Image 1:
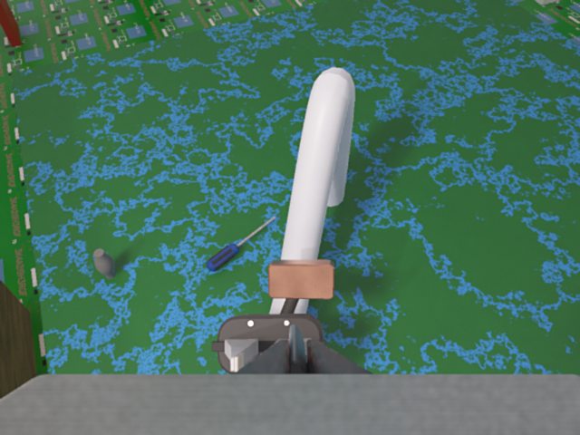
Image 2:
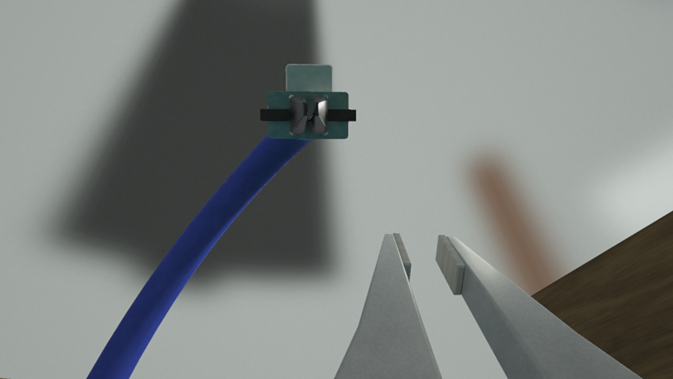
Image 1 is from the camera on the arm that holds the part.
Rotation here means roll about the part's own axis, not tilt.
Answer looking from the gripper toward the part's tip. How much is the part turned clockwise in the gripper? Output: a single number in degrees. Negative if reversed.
-16
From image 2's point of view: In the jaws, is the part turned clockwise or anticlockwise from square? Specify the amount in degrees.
clockwise, 16°
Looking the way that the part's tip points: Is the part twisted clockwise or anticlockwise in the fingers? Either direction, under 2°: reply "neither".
anticlockwise
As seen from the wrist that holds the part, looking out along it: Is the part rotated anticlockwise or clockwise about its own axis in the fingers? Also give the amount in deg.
anticlockwise, 16°
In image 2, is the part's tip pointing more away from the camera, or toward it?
toward
